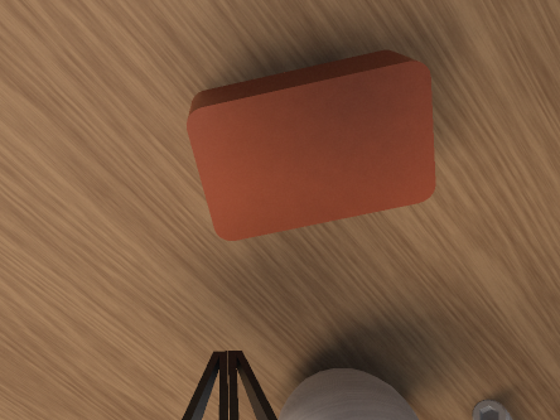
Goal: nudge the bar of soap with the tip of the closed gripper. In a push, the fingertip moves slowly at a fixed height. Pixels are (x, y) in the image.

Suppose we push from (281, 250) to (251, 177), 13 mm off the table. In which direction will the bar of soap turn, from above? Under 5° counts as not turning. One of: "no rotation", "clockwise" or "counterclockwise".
clockwise
